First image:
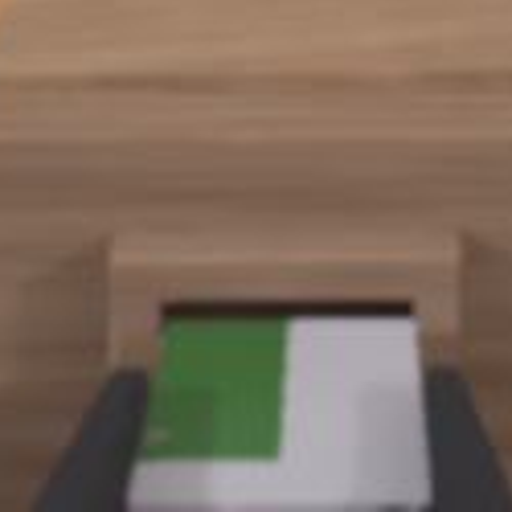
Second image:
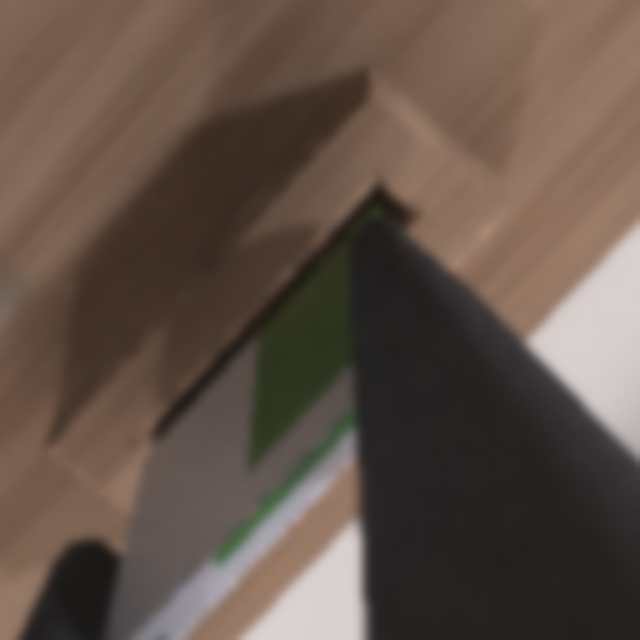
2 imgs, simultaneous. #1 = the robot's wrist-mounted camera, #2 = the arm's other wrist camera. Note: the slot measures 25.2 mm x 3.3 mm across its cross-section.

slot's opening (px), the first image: (285, 321)
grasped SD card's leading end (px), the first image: (290, 330)
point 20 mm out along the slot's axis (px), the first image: (277, 425)
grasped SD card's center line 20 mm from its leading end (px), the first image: (284, 436)
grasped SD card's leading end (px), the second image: (268, 345)
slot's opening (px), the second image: (273, 330)
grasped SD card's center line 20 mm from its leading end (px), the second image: (261, 452)
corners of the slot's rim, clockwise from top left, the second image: (377, 182), (414, 213), (173, 473), (137, 443)
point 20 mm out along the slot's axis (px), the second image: (268, 433)
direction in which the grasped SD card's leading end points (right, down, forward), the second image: [0.06, -0.21, 0.98]
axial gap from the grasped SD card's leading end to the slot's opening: 2 mm
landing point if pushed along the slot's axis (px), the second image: (268, 336)
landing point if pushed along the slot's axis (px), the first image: (291, 321)
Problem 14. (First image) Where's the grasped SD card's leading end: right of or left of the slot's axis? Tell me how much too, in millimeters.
right, 1 mm
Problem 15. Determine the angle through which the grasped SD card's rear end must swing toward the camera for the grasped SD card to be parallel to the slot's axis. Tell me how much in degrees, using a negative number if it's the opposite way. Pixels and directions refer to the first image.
0
